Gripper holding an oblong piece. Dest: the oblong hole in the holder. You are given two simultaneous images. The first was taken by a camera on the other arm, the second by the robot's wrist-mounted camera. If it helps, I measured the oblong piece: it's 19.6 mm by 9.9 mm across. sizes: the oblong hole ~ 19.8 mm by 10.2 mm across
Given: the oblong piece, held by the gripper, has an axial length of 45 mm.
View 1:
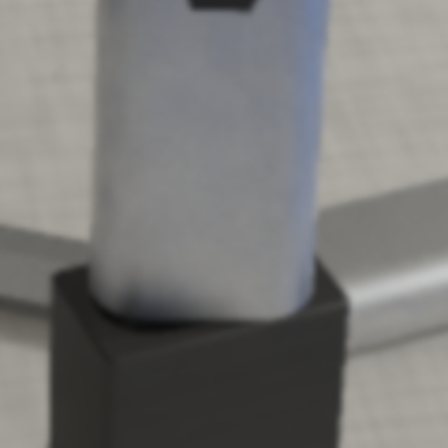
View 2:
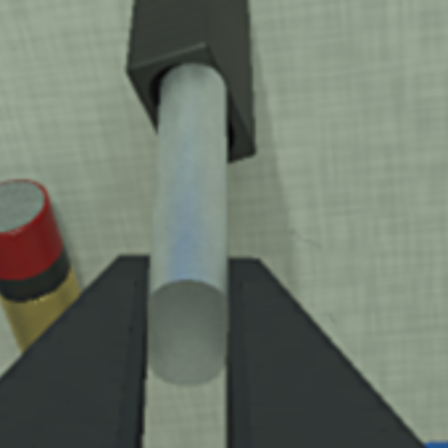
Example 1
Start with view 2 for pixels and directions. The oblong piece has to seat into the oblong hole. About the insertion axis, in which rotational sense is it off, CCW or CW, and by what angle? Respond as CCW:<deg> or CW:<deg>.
CW:22
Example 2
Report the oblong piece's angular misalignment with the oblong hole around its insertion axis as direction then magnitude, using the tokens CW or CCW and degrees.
CW 22
